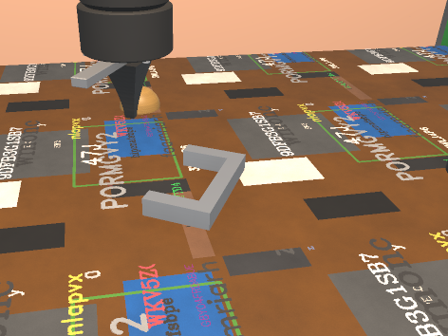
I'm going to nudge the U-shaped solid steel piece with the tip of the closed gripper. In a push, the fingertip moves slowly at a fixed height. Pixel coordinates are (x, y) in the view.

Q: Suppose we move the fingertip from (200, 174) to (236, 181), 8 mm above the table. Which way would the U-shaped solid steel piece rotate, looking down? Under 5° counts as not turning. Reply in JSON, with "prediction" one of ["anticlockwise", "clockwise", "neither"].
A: {"prediction": "clockwise"}
